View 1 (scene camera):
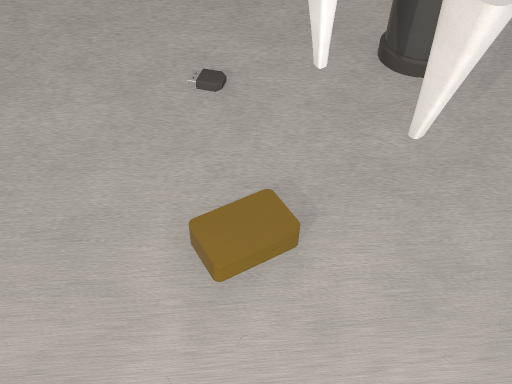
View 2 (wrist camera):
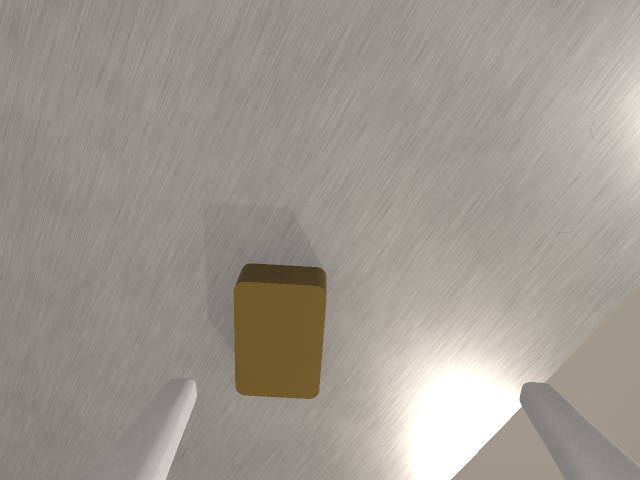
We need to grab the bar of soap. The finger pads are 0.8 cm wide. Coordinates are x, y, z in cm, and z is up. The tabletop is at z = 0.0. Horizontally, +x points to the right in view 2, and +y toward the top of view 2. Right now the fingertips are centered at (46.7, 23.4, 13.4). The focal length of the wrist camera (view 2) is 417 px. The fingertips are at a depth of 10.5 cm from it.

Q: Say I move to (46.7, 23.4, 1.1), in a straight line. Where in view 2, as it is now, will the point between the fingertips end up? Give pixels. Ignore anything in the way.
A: (339, 223)

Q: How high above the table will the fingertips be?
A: 1.1 cm

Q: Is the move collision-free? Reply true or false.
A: true

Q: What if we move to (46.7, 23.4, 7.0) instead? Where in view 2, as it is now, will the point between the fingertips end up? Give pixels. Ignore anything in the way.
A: (345, 274)

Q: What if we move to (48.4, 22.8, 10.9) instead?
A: (404, 349)

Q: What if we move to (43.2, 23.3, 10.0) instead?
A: (243, 317)
